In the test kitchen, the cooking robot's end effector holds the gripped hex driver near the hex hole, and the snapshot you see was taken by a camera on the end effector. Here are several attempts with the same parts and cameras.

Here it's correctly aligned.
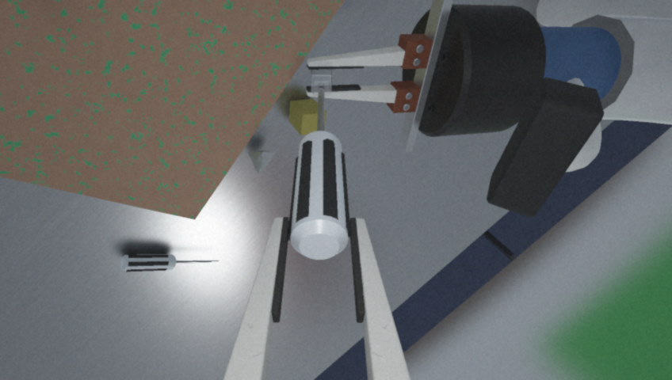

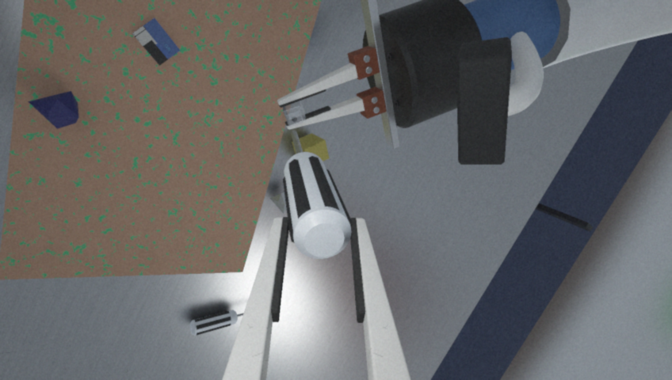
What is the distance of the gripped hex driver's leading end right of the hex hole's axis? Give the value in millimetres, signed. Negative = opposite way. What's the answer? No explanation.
-0.5

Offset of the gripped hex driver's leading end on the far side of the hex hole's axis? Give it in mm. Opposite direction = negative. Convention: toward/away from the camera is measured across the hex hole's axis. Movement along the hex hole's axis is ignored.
-1.3

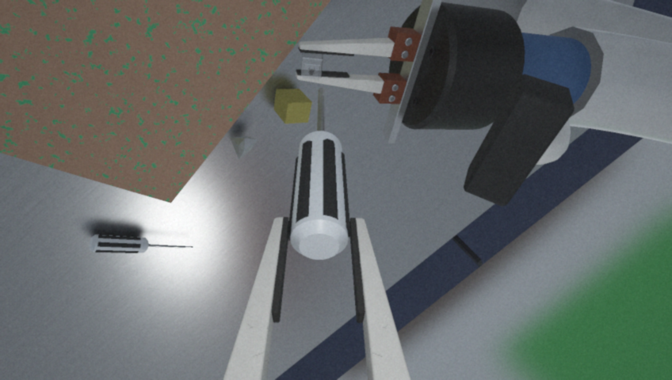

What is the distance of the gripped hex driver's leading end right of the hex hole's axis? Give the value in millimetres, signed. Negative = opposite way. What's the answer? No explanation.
5.7

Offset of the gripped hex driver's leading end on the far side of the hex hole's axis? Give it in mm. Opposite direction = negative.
5.9

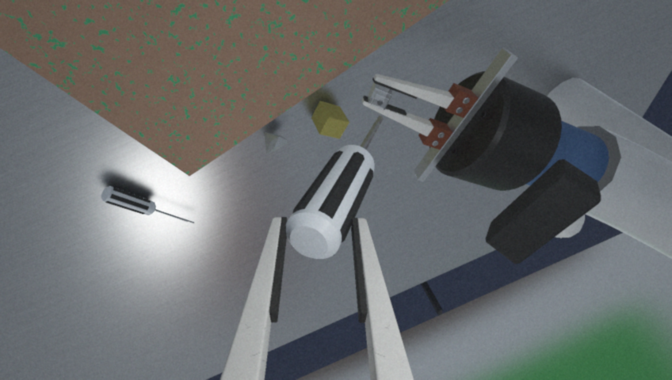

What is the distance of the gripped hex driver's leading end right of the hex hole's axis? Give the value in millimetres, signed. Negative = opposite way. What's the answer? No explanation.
0.1

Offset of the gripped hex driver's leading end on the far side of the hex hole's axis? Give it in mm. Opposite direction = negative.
-2.9

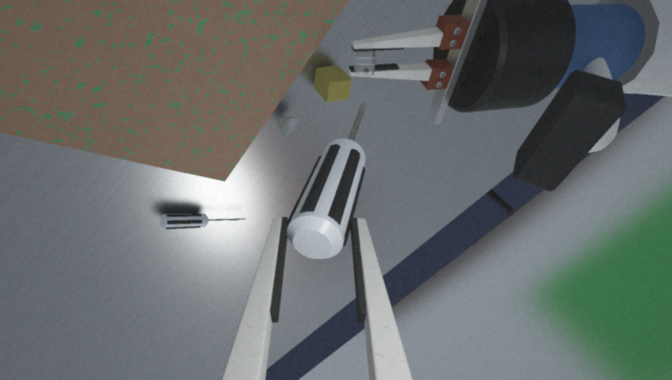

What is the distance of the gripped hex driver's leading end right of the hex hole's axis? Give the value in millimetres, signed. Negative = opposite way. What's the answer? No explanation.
-4.4

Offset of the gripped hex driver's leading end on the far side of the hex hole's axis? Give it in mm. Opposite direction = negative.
4.5

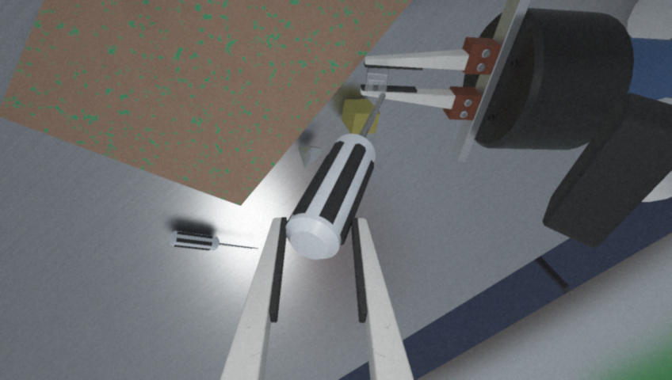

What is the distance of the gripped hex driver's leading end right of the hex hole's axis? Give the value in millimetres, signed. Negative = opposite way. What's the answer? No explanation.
4.5

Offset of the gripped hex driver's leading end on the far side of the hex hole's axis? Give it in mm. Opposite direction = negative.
2.5

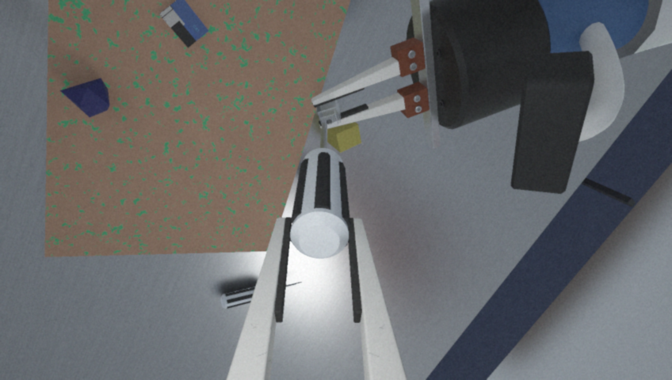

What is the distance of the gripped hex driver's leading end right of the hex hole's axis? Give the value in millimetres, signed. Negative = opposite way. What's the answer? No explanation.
-3.0

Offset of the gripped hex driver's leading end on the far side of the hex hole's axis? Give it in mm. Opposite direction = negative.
-1.7

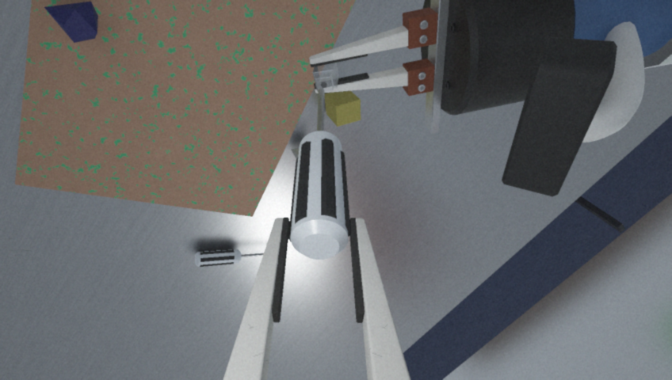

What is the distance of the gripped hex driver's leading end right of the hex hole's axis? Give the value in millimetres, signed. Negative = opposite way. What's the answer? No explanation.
-0.8

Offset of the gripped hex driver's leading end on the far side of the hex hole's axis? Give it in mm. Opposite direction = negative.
1.0
